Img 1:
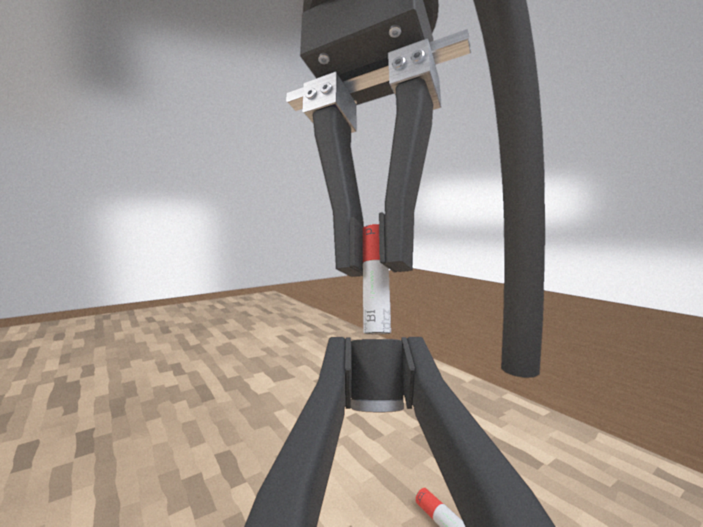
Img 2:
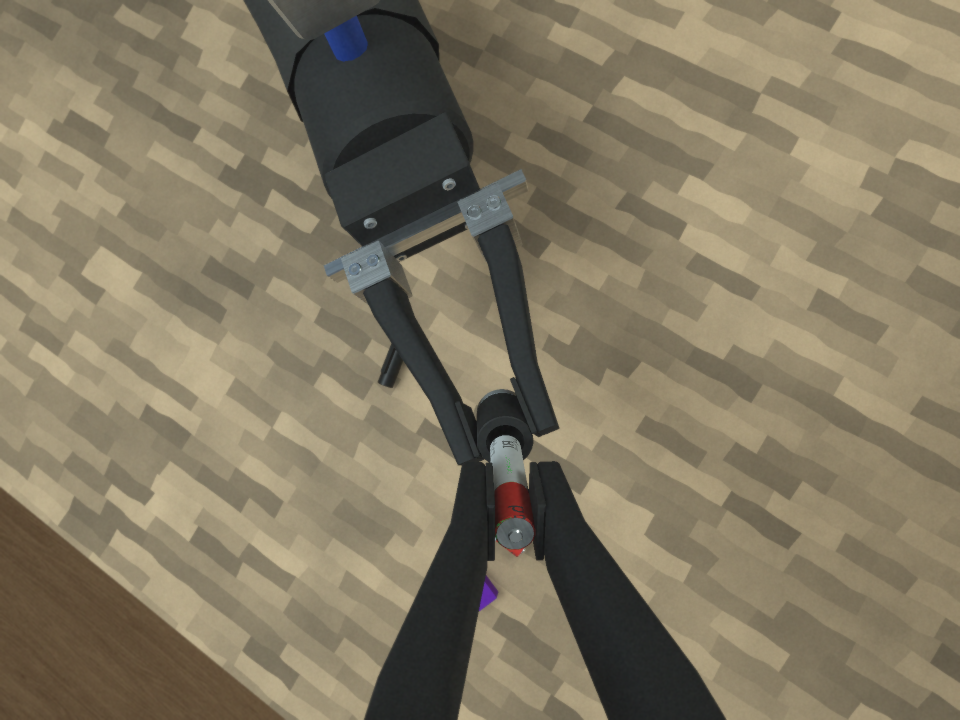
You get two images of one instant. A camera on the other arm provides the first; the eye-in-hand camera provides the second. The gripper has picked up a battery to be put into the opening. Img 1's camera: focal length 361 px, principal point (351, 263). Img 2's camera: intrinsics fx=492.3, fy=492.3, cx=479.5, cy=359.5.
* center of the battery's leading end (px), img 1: (377, 333)
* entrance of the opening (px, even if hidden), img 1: (376, 340)
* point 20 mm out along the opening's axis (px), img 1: (375, 289)
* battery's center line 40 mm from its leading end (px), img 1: (375, 236)
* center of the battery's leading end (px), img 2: (505, 448)
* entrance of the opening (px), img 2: (505, 442)
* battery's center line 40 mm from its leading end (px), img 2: (514, 523)
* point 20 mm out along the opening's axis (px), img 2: (508, 473)
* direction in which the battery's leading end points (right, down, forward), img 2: [-0.01, -0.32, 0.95]
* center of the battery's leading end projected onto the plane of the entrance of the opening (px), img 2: (504, 445)
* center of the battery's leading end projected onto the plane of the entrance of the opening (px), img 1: (377, 340)
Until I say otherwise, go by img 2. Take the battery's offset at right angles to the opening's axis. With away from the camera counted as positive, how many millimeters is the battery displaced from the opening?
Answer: 1.0 mm
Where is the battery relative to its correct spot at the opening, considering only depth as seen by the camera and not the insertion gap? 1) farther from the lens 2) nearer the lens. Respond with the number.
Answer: 1
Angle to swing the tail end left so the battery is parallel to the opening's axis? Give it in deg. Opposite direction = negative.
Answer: 0
